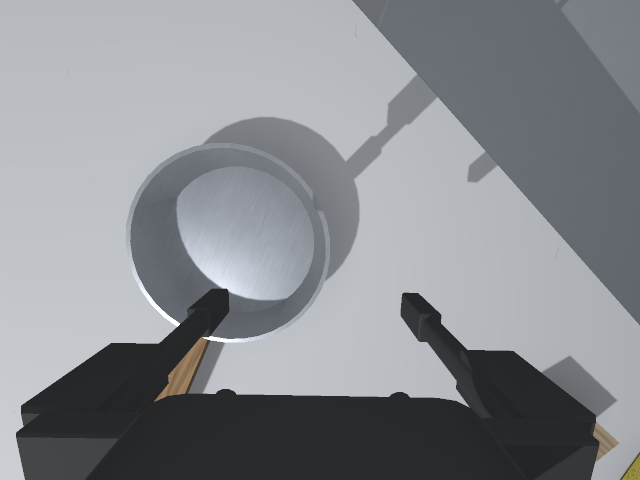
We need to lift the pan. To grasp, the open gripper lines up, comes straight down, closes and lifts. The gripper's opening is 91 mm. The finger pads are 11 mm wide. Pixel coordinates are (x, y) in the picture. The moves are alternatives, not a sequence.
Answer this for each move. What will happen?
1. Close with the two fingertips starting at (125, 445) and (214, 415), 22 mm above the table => It slips out as the fingers close.
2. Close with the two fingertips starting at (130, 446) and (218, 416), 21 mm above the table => A finger catches its edge, and pushes it aside.
